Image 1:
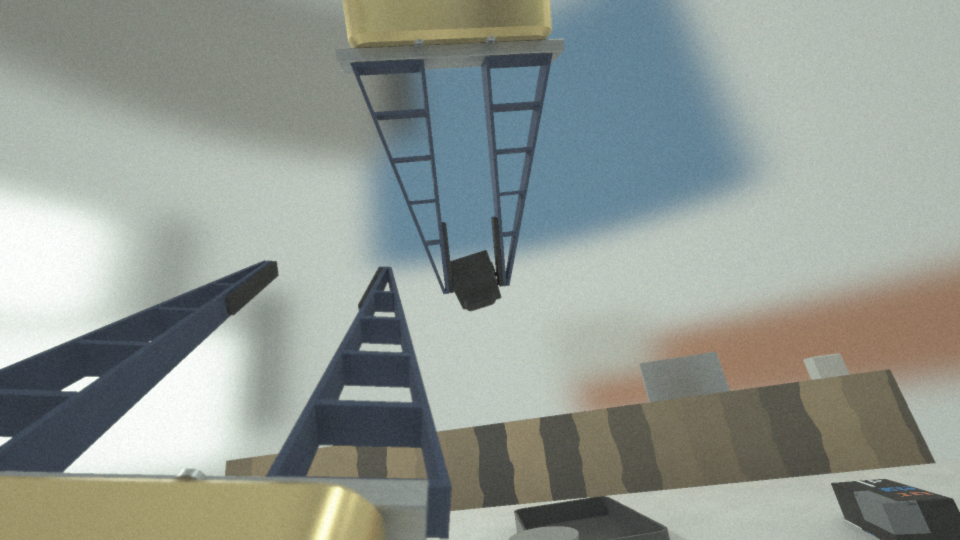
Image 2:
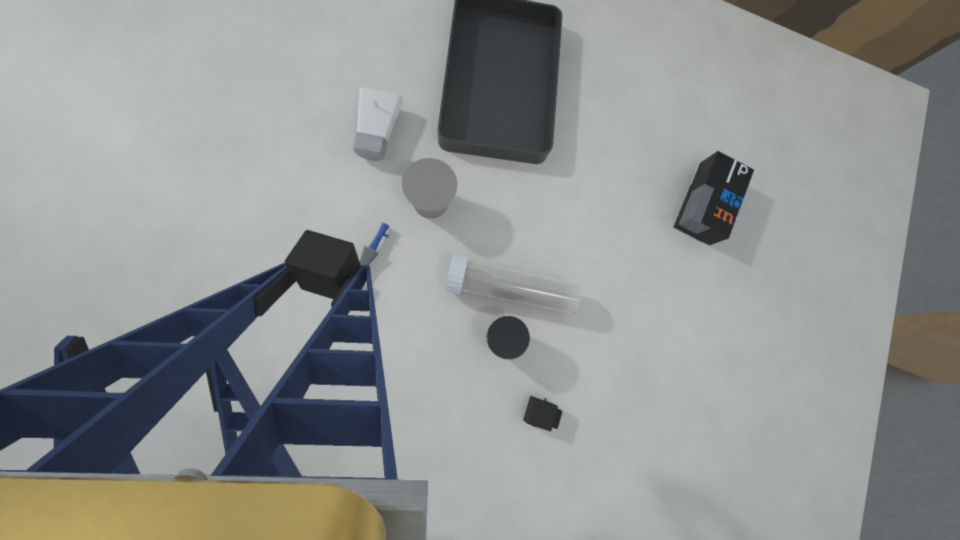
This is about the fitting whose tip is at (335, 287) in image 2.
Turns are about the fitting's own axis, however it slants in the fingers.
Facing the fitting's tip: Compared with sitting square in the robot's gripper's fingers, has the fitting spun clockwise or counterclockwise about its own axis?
counterclockwise
